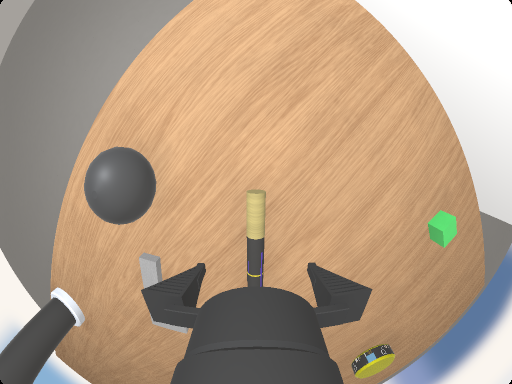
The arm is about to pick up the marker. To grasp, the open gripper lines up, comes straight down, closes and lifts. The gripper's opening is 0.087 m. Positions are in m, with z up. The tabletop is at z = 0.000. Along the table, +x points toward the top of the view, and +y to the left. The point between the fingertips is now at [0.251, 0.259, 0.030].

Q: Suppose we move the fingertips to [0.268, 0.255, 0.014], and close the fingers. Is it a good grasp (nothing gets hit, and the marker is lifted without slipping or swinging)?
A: No

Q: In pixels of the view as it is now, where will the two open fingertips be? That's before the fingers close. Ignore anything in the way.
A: [211, 242] and [309, 241]
